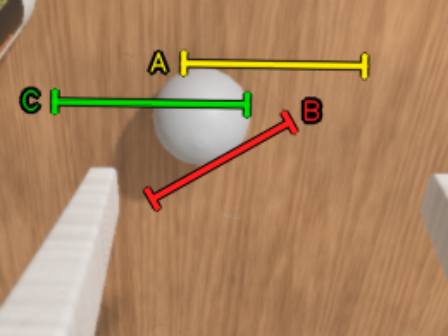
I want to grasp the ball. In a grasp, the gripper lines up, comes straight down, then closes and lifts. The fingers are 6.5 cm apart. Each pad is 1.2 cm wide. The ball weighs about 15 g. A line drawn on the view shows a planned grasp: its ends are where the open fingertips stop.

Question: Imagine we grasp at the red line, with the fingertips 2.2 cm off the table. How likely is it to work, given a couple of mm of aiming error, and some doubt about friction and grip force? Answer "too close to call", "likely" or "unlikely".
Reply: unlikely
